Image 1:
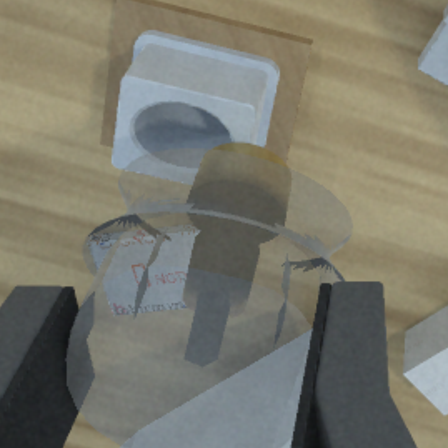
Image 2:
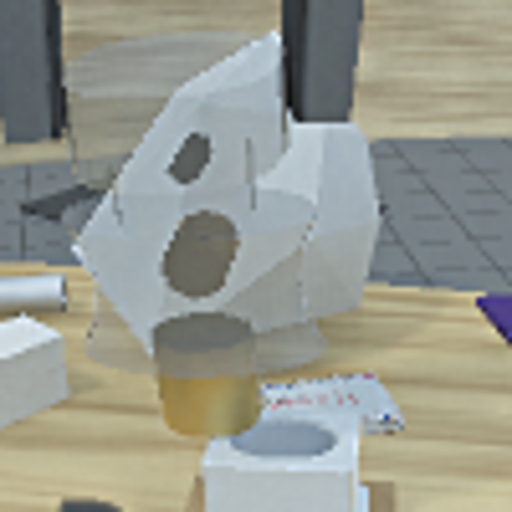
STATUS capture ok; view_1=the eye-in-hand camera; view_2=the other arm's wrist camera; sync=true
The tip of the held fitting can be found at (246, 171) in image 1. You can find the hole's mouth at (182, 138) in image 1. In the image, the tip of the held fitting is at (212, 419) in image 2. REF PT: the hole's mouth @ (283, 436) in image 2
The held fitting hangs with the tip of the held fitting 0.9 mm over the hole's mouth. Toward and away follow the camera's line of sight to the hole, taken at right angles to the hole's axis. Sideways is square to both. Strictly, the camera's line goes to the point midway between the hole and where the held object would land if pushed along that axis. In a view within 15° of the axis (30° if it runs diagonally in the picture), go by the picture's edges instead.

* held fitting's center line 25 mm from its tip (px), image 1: (232, 224)
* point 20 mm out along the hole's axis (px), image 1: (159, 185)
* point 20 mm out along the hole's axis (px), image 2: (281, 343)
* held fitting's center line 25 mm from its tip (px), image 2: (198, 308)
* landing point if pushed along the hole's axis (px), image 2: (212, 423)
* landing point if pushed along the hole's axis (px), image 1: (247, 169)

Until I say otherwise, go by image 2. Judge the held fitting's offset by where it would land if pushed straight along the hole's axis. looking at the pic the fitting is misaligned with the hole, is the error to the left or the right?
to the left

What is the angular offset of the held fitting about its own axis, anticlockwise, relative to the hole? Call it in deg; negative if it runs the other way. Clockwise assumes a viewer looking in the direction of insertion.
-2

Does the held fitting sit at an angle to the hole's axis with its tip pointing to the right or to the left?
right

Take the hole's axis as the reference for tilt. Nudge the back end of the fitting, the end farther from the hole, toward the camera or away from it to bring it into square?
Away from it

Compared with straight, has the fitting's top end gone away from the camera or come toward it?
Toward

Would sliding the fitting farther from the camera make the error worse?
Yes

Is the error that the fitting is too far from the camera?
Yes

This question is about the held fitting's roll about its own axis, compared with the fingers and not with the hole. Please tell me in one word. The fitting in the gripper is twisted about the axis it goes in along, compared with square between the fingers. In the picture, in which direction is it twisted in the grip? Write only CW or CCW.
CW

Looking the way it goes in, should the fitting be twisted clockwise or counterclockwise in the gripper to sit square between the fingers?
It should be twisted counterclockwise in the gripper.

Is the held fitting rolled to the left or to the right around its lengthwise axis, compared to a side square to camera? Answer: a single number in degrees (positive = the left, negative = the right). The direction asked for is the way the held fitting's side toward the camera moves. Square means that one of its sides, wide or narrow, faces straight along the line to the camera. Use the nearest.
16

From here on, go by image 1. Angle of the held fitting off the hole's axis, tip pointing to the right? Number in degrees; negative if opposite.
-1
